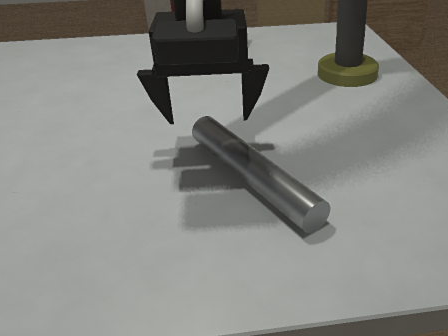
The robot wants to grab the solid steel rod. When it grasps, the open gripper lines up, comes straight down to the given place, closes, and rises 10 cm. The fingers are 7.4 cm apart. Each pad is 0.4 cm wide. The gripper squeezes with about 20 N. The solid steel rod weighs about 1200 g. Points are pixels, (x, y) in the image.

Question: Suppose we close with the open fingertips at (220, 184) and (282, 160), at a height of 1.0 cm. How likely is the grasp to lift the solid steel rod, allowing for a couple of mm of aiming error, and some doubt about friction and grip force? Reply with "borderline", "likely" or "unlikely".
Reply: likely
